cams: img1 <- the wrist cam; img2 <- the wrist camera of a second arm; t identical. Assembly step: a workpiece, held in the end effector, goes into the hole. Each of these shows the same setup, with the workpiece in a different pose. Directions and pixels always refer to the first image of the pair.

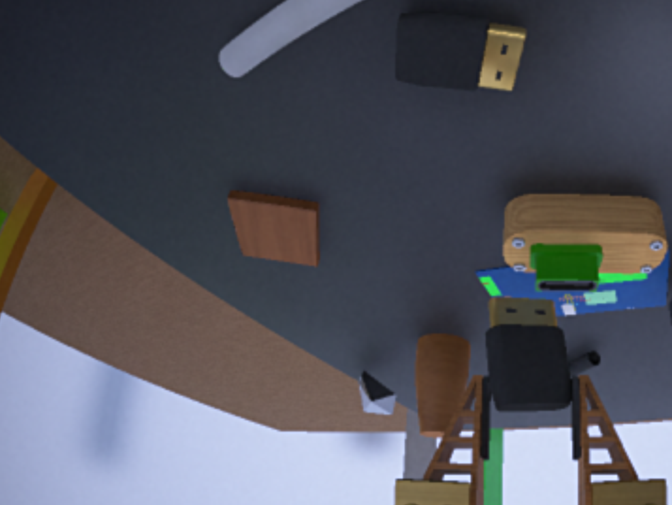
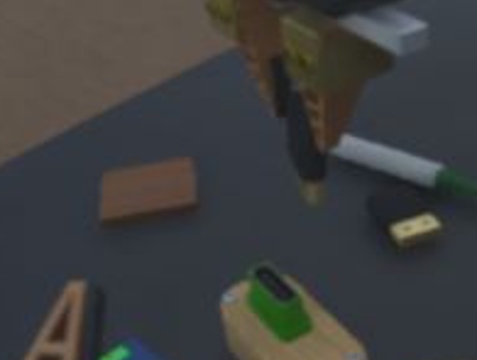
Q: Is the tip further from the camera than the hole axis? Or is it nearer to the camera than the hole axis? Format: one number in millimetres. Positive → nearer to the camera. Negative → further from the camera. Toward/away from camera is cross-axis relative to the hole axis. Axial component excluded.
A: 24.2

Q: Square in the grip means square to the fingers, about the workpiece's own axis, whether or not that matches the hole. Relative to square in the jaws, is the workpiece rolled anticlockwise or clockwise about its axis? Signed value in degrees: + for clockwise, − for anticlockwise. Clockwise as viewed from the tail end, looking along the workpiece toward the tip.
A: 18

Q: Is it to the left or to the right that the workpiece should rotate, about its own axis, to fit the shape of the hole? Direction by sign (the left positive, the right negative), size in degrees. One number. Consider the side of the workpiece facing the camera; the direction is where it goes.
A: 18
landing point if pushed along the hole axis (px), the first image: (522, 246)

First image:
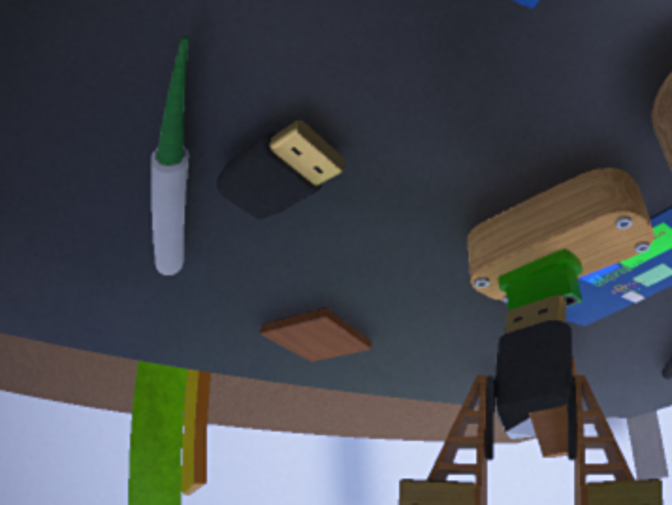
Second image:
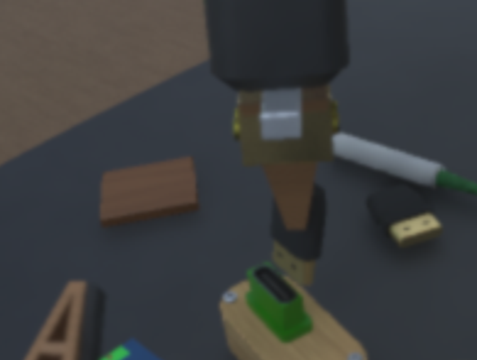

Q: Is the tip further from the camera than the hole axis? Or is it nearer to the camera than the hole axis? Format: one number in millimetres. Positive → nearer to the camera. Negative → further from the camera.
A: 6.0

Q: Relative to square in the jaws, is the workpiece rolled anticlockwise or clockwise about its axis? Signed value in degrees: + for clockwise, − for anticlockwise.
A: -32

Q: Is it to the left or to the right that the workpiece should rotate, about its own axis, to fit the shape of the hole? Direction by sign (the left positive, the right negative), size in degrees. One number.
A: 0
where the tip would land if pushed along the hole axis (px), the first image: (534, 301)

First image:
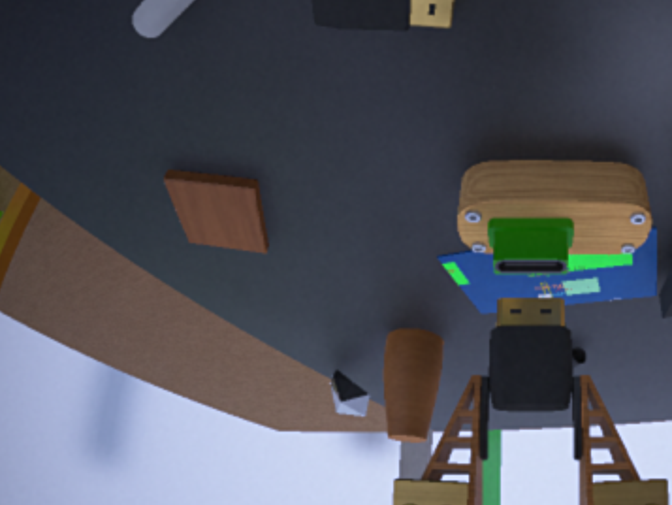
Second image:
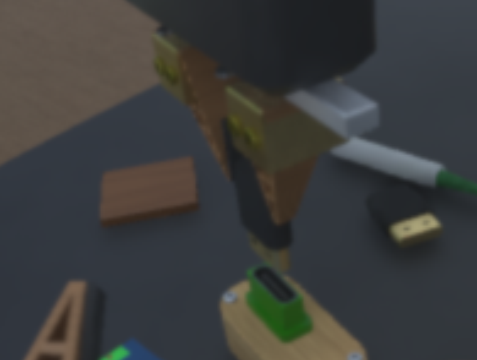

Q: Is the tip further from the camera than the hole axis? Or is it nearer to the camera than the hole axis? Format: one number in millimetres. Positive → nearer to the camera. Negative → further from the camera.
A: 0.0

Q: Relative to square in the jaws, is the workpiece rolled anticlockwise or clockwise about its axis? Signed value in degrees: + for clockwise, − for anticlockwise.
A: 0

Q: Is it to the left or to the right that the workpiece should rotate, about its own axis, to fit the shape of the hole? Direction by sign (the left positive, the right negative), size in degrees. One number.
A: 0
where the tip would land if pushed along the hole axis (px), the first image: (530, 266)

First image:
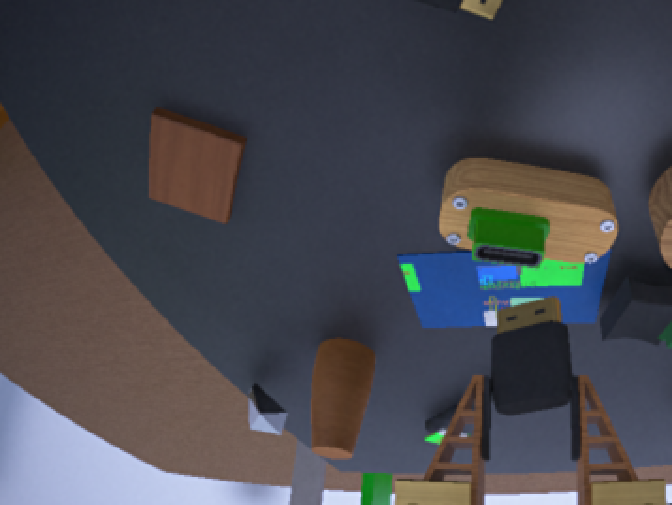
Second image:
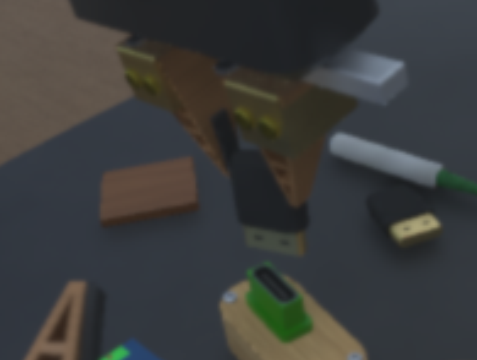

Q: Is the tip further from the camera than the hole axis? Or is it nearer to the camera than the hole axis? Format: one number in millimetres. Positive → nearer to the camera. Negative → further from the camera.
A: -1.5

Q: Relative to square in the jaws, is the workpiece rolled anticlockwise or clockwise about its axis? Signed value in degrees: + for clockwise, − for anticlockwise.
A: -21

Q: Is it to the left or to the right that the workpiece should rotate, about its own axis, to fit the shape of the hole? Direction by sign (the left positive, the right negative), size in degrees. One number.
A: -35
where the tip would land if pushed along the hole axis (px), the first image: (526, 258)

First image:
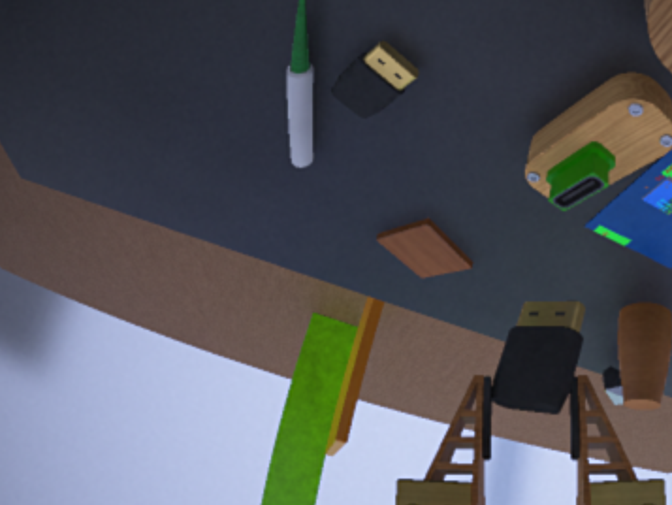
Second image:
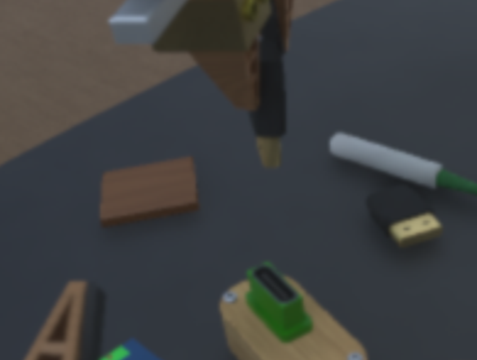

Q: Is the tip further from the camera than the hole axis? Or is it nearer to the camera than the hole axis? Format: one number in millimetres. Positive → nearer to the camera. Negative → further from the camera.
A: 2.5

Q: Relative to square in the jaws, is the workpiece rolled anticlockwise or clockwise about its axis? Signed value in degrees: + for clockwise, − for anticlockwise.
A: -26

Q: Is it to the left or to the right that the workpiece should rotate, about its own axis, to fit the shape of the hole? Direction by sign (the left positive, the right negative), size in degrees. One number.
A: 22
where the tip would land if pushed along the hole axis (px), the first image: (568, 186)
